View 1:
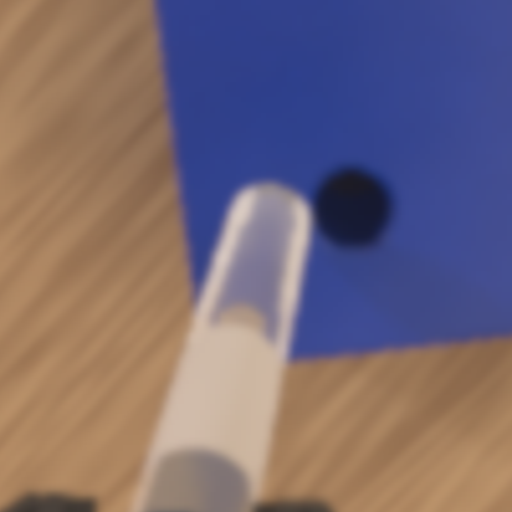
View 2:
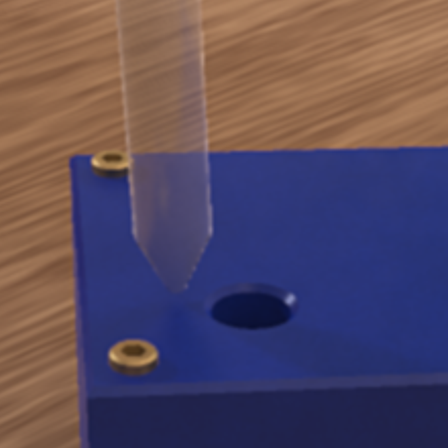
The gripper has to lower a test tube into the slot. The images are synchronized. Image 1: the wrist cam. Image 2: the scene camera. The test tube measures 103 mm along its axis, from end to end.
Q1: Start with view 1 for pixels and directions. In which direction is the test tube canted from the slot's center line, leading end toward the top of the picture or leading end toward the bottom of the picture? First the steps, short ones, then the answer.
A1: Leading end at (275, 201)
50 mm back along its center line: (231, 367)
If it were straight, that would be at (251, 286)
The difference has a component of 83.4 px toward the bottom of the picture
At about 11.03 px/mm, that's 83.4 / 11.03 = 7.6 mm
Its rear end leans asin(7.6 / 50) = 9° that way, so its leading end points toward the top of the picture
=> up
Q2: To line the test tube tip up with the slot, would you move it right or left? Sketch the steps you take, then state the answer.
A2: Leading end at (275, 201), slot at (351, 210)
Gap along the axis ≈ 1.5 mm
Pushed straight in, it lands at (275, 199)
Its miss has a component of 76.2 px left
Scale that way ≈ 8.53 px/mm
Offset = 76.2 / 8.53 = 8.9 mm
=> right
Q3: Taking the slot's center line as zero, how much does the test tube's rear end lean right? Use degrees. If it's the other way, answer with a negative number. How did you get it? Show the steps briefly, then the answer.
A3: Leading end at (275, 201)
50 mm back along its center line: (231, 367)
If it were straight, that would be at (251, 286)
The difference has a component of 20.5 px left
At about 11.31 px/mm, that's 20.5 / 11.31 = 1.8 mm
Its rear end leans asin(1.8 / 50) = 2° that way, so its leading end points right
=> -2
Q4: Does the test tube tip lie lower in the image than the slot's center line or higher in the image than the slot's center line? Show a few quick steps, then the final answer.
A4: Leading end at (275, 201), slot at (351, 210)
Gap along the axis ≈ 1.5 mm
Pushed straight in, it lands at (275, 199)
Its miss has a component of 10.2 px toward the top of the picture
Scale that way ≈ 8.43 px/mm
Offset = 10.2 / 8.43 = 1.2 mm
=> higher
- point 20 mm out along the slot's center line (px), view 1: (352, 239)
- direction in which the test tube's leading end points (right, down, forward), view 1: [0.09, -0.27, 0.96]
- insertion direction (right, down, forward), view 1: [0.05, -0.12, 0.99]
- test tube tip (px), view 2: (176, 287)
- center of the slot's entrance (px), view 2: (251, 305)
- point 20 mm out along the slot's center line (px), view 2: (254, 150)
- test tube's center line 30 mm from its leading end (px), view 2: (162, 66)
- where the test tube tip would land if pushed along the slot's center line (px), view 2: (176, 298)
